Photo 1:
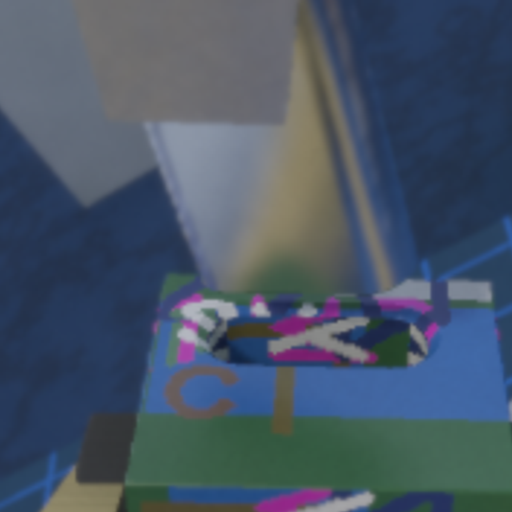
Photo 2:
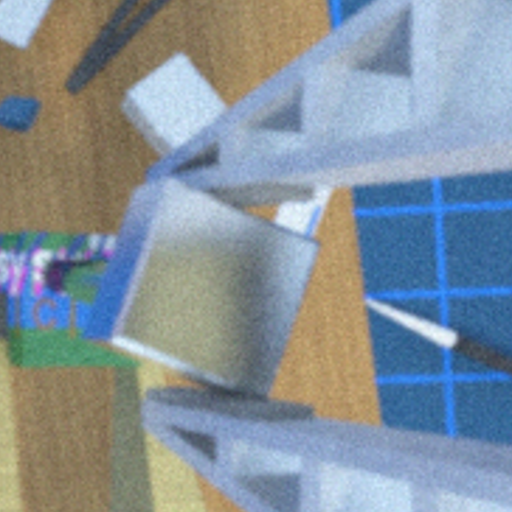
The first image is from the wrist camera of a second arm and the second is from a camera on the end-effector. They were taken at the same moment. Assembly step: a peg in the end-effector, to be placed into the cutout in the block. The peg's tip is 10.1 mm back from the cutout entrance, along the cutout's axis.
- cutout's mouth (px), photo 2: [84, 275]
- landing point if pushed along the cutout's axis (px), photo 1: [307, 362]

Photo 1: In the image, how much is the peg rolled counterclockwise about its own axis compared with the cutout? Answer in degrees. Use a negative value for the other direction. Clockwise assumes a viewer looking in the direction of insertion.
-20

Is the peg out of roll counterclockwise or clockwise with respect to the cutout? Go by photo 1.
clockwise

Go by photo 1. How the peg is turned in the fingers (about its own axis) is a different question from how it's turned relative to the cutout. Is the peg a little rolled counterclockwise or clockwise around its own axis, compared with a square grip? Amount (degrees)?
clockwise, 20°

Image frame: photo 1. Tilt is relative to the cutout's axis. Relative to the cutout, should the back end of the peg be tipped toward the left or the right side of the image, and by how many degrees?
Toward the right side, 15 degrees

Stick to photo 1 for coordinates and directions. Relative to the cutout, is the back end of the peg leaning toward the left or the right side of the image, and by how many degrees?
Toward the left side, 15 degrees
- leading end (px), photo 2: [107, 295]
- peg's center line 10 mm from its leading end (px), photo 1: [276, 171]
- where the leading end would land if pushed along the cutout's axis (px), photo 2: [80, 294]

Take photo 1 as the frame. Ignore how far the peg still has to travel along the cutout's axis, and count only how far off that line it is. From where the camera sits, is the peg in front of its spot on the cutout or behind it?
in front

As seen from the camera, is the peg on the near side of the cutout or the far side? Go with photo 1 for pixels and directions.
near
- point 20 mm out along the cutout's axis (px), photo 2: [140, 274]
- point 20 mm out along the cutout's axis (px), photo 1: [321, 144]
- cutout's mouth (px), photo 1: [318, 333]
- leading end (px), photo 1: [308, 271]
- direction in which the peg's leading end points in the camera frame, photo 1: [0.23, 0.77, 0.59]

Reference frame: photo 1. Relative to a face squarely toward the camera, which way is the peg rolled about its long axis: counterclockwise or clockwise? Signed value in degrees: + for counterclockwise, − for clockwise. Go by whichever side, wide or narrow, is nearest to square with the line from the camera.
-31
